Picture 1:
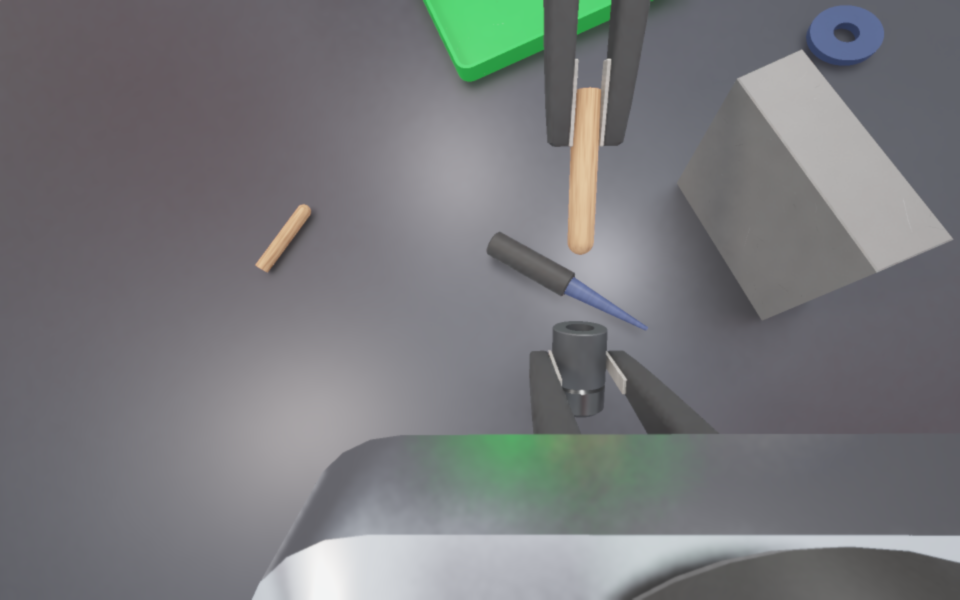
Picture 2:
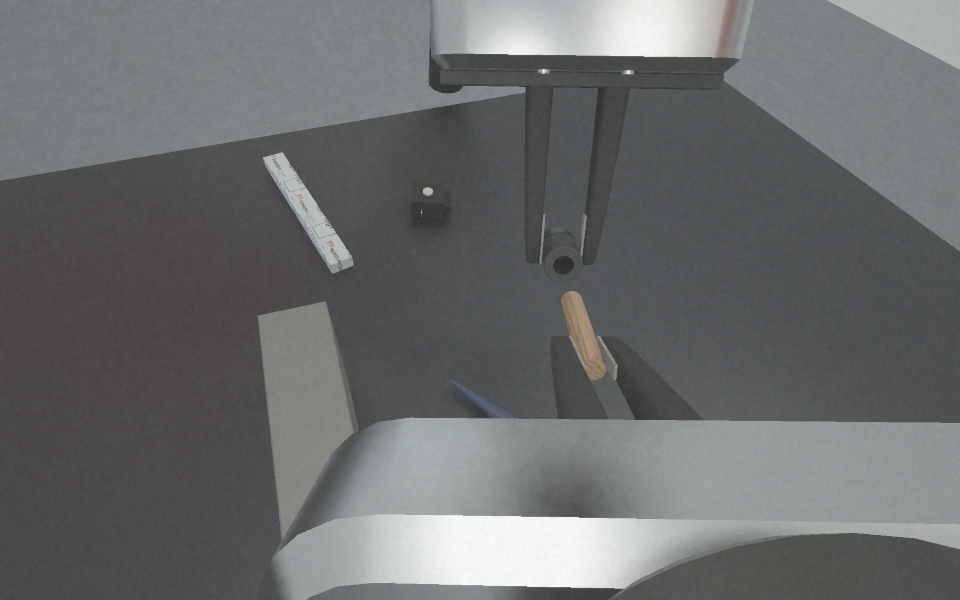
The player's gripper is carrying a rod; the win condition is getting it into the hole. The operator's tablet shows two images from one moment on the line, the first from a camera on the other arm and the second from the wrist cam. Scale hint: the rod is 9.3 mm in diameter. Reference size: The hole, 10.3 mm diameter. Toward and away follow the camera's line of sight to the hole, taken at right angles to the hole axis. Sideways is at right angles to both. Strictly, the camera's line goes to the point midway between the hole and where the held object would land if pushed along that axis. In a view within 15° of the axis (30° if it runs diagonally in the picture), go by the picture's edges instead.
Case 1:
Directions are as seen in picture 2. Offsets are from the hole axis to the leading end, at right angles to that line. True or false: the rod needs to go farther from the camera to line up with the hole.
False

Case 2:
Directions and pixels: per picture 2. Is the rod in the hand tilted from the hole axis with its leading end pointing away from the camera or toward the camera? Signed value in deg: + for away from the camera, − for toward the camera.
0
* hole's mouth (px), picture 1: [579, 327]
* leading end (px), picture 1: [580, 254]
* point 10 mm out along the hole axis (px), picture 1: [580, 300]
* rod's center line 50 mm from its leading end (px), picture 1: [586, 106]
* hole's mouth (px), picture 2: [563, 265]
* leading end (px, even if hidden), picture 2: [570, 296]
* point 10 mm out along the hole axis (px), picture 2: [566, 273]
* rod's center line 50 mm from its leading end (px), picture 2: [590, 361]
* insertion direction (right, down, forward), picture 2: [0.03, -0.47, 0.88]
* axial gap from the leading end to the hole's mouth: 26.1 mm
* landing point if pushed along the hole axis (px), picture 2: [562, 272]
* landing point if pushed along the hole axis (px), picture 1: [577, 324]

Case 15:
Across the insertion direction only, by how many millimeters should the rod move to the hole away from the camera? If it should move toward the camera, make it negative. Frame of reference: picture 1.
-3.9 mm

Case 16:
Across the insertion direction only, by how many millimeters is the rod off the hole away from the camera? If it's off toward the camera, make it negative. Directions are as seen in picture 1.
+3.9 mm
